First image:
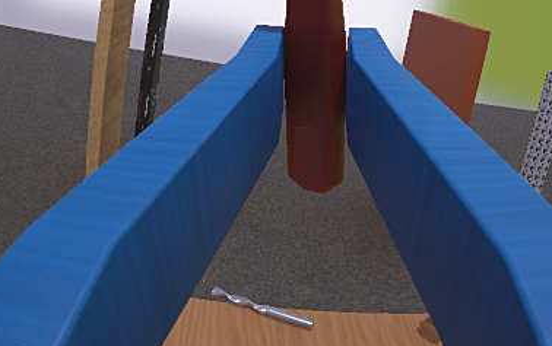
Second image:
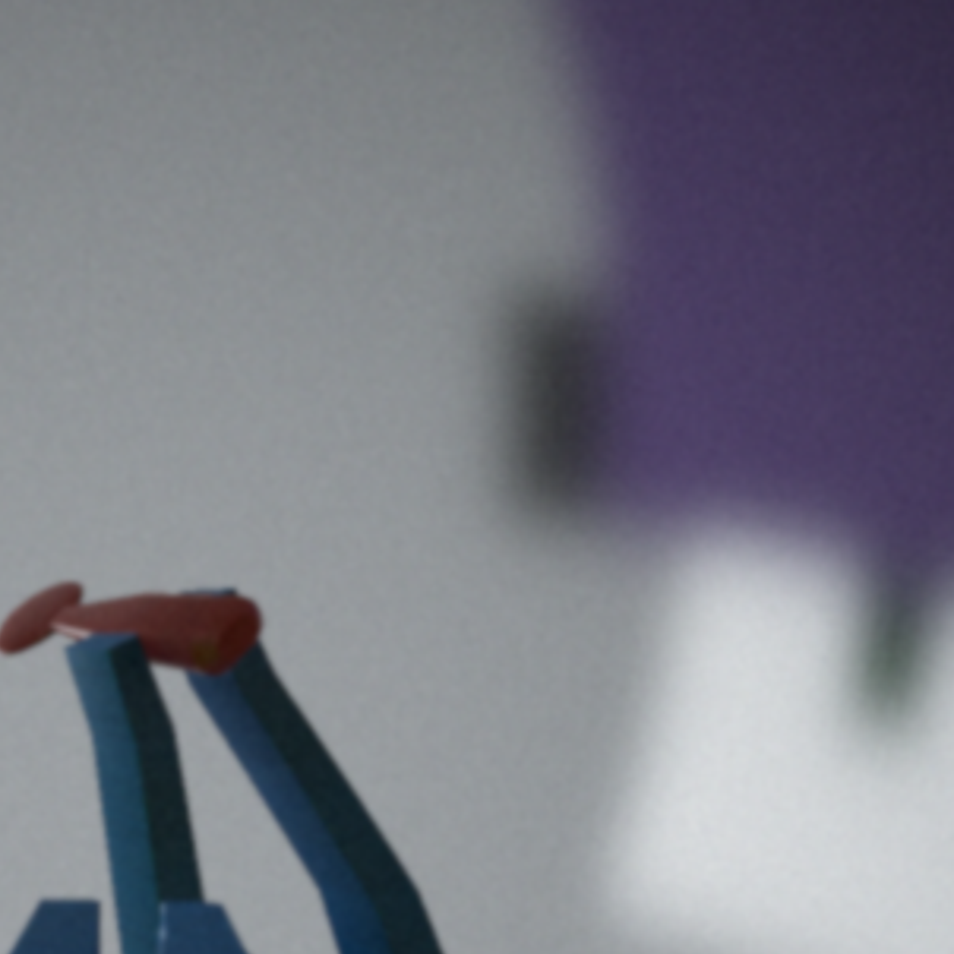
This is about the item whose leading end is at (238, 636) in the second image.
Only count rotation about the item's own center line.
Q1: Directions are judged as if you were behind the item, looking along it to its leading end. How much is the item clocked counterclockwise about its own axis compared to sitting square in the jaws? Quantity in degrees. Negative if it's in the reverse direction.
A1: -20
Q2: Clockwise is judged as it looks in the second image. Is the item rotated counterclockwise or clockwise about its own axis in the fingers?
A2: Counterclockwise
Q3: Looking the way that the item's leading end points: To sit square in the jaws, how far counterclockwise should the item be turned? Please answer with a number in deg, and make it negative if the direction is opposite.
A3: 20
